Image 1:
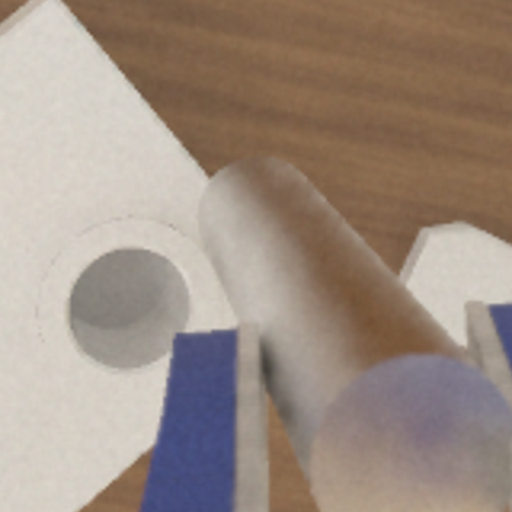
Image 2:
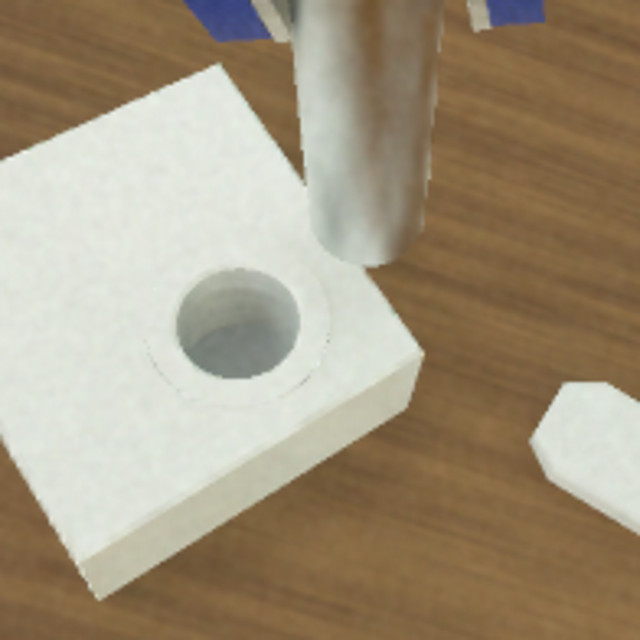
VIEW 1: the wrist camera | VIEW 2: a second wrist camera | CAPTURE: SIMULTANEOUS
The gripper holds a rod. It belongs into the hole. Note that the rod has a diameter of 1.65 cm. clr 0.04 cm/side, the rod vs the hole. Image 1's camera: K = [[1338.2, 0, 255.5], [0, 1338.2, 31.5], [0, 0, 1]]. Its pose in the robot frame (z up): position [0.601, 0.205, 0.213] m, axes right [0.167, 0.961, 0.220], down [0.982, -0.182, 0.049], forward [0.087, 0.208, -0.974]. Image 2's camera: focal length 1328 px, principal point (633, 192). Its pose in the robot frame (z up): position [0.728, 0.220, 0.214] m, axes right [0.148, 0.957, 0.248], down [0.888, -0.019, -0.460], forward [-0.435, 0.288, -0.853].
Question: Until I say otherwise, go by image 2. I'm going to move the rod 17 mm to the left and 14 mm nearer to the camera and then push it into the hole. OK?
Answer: Not yet. Tilt the rod's back end 4° to the right and 2° further from the camera, pivoting on its tip. Then make that move, and push it straight in.
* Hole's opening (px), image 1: (130, 309)
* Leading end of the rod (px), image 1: (258, 216)
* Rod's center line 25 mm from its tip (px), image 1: (290, 266)
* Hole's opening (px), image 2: (239, 320)
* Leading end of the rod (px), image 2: (367, 213)
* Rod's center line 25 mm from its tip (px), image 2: (367, 133)
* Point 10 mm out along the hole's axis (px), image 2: (238, 293)
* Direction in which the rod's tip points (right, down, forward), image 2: [-0.18, 0.43, 0.89]
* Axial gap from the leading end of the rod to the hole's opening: 11 mm
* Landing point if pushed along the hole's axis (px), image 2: (362, 244)
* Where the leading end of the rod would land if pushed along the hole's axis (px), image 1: (241, 202)
